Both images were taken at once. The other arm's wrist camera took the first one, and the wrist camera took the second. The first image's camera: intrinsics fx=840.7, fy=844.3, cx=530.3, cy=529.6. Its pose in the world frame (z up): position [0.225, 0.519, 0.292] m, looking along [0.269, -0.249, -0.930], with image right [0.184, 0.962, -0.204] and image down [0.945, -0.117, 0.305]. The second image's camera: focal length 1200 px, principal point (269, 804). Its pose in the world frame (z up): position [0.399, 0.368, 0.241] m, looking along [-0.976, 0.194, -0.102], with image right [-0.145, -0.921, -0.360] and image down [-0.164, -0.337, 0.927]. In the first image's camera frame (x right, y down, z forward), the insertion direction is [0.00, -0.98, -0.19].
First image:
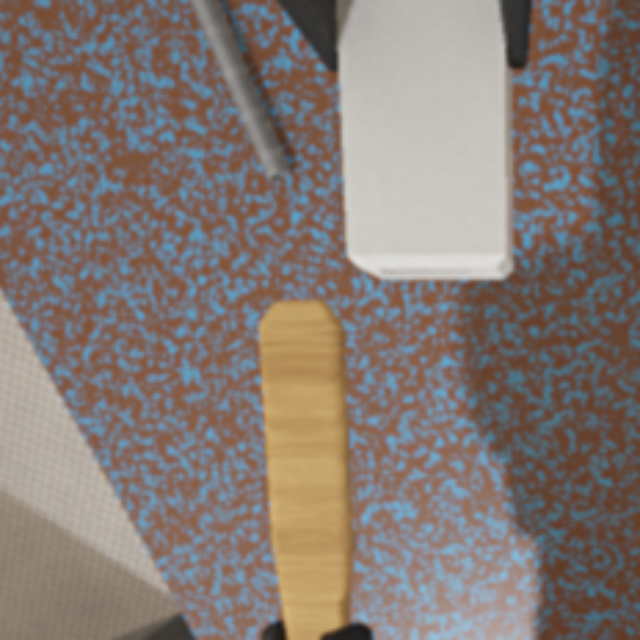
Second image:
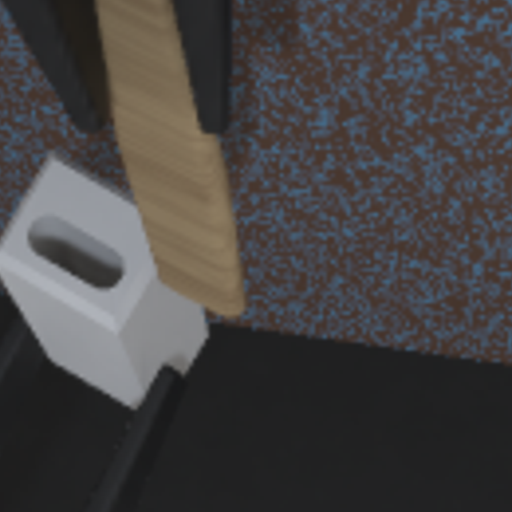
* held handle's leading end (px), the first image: (300, 301)
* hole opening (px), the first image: (432, 271)
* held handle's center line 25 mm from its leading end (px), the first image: (307, 440)
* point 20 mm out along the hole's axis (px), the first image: (435, 387)
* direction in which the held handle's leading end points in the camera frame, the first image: [0.00, -0.98, -0.19]
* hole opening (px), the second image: (76, 252)
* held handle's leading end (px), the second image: (204, 297)
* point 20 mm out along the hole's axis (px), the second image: (50, 193)
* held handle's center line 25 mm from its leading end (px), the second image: (188, 226)
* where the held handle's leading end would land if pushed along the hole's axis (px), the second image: (207, 309)
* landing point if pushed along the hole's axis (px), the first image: (298, 274)
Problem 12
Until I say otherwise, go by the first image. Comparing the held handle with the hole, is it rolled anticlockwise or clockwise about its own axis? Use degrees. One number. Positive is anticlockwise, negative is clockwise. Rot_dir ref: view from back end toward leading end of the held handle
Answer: 4
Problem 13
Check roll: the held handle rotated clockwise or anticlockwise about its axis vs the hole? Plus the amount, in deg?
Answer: 4° anticlockwise
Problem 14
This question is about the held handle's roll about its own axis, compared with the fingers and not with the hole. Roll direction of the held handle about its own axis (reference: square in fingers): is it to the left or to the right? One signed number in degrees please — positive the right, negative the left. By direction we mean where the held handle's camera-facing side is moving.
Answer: 25
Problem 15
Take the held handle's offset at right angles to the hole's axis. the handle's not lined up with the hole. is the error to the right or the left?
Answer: to the left
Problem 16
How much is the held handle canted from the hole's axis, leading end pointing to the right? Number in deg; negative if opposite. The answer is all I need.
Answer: 0
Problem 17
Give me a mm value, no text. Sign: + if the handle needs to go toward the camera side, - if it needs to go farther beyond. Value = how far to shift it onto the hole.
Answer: 8.2
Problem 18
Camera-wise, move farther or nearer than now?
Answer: Nearer
